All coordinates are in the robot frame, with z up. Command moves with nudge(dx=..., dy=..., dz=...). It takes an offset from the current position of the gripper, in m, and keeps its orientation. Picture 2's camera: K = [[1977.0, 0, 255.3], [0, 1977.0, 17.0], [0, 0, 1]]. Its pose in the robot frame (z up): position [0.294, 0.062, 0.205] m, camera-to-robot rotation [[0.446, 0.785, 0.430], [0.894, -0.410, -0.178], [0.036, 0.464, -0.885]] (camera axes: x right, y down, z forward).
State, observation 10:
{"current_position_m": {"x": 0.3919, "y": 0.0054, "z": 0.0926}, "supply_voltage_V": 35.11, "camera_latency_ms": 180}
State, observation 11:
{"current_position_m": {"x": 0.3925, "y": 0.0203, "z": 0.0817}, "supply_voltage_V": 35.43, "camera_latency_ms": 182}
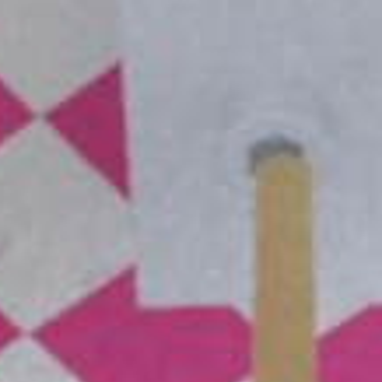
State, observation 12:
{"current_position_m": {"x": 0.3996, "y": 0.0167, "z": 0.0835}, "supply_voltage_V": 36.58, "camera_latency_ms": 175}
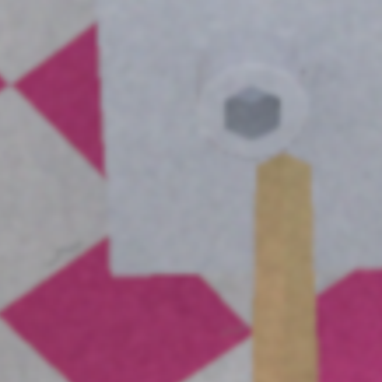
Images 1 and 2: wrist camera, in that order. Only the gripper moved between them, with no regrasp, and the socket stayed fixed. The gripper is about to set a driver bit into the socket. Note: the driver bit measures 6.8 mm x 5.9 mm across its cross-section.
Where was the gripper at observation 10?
{"x": 0.3919, "y": 0.0054, "z": 0.0926}
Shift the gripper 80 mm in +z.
nudge(dx=0.0000, dy=0.0000, dz=0.0800)
